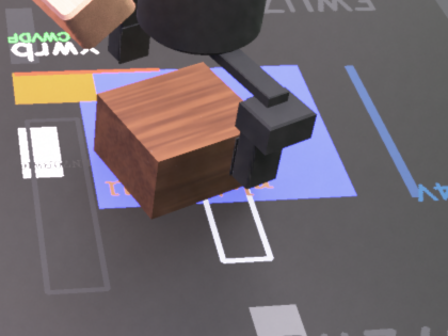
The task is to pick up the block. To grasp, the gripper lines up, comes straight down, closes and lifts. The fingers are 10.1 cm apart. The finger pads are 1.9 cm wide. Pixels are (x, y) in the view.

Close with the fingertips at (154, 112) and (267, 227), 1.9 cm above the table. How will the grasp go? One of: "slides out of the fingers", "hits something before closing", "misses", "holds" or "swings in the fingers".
hits something before closing
